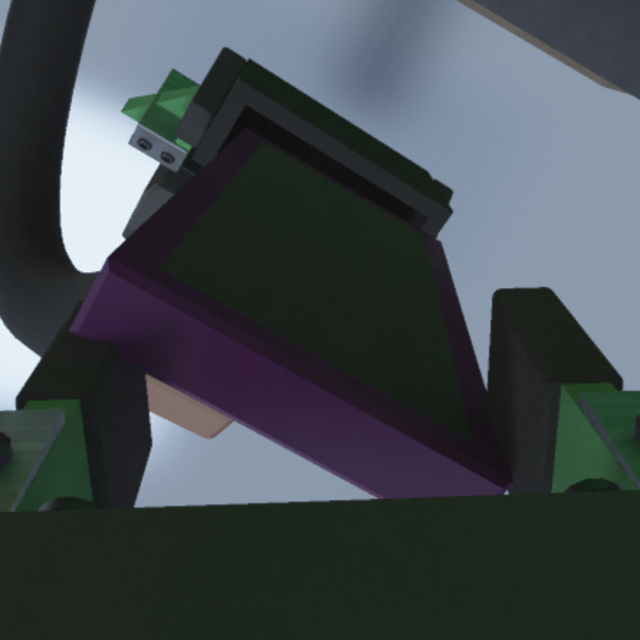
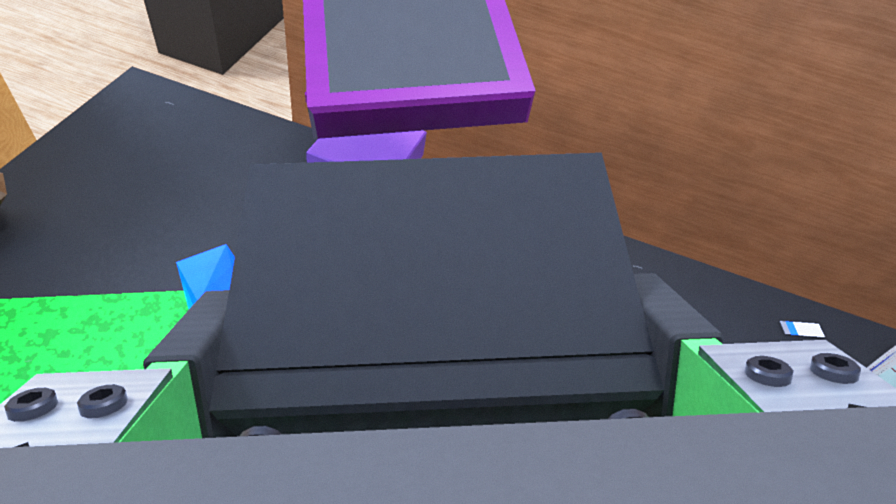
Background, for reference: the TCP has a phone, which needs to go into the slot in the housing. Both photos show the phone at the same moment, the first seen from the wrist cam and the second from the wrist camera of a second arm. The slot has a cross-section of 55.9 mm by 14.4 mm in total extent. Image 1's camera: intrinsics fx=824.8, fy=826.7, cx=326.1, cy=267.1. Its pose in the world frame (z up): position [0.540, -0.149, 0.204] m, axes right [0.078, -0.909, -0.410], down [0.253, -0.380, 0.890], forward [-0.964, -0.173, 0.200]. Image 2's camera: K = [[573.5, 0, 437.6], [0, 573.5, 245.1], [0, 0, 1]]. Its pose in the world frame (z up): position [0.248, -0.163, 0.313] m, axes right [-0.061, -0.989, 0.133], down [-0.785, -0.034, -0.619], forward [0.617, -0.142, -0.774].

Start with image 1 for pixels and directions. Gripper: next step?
Tilt the phone's back end 5 degrees right and 3 degrees down in the image, pivoting on its tip. Turn it 2 degrees clockwise, as seen from its back end. Move the phone 2 mm down in the image. Then push it straight in.
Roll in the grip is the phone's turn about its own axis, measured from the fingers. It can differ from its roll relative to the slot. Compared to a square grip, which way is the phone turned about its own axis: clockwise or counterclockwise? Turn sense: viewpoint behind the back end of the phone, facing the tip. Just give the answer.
Clockwise
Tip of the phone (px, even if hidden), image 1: (334, 203)
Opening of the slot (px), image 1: (325, 186)
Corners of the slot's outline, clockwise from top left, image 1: (245, 104), (429, 217), (398, 261), (217, 152)
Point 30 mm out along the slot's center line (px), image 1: (329, 219)
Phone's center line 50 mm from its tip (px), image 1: (321, 267)
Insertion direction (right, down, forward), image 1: [-0.03, -0.34, 0.94]
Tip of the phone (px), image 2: (424, 118)
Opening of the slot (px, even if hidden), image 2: (428, 195)
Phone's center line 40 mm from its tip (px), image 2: (403, 10)
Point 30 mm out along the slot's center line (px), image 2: (423, 92)
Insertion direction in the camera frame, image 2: [0.05, 0.85, -0.53]
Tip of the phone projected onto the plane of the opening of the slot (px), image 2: (428, 203)
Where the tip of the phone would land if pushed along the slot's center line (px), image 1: (330, 177)
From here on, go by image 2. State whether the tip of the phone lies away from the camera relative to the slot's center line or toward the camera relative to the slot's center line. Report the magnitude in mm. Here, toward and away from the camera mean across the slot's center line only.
Away, 3 mm
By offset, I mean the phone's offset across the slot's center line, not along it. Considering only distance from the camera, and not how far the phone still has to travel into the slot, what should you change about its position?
Move it closer to the camera
